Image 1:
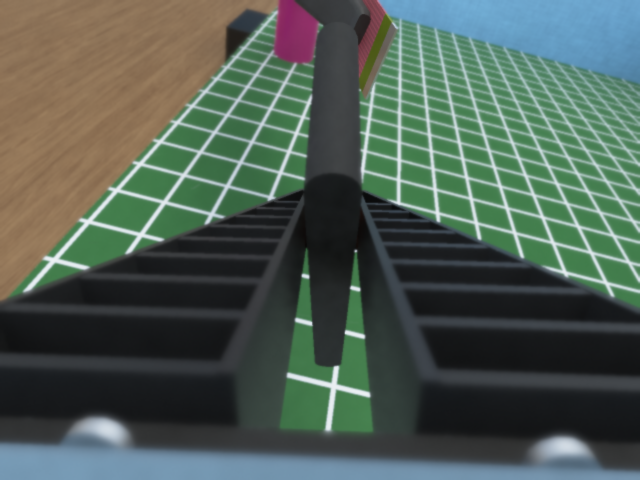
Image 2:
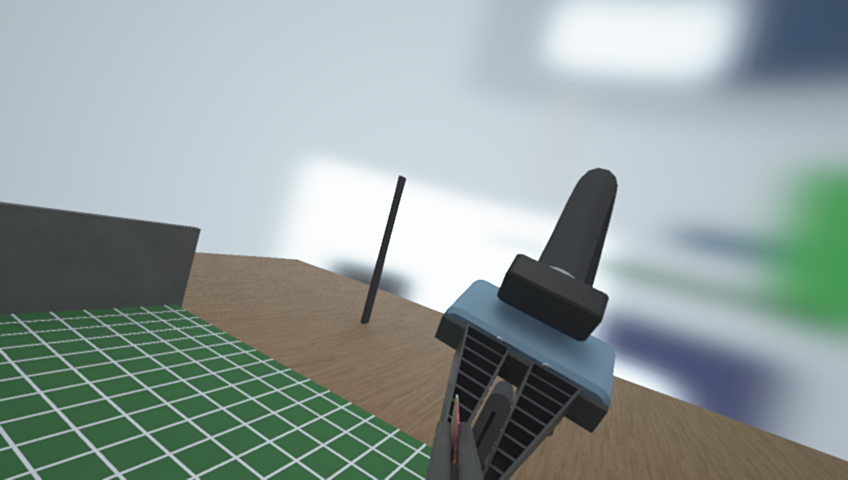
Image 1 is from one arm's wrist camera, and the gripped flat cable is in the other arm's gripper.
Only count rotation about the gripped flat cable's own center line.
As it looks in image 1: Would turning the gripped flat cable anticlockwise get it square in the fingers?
no

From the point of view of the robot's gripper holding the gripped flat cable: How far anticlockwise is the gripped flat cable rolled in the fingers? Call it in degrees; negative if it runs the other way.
-9

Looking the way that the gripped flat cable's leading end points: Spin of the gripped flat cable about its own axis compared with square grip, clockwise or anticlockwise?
clockwise

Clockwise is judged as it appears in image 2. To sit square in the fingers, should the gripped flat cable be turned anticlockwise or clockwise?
anticlockwise
